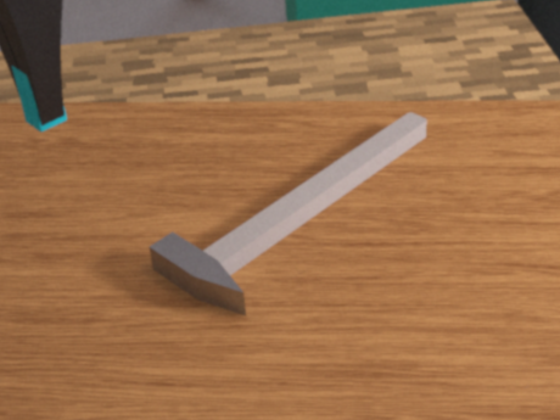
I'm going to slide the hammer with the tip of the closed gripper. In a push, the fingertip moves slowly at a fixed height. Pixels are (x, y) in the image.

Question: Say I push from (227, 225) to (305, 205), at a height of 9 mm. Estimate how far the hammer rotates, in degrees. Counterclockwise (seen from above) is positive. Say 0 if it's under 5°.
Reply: -12
